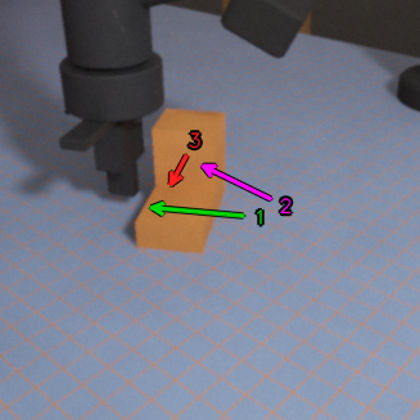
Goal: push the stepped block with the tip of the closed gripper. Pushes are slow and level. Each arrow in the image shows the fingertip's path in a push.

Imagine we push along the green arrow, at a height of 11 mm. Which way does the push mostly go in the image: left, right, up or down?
left

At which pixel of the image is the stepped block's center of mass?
(187, 176)

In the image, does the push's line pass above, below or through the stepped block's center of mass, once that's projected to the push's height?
Below it

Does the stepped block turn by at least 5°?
Yes.
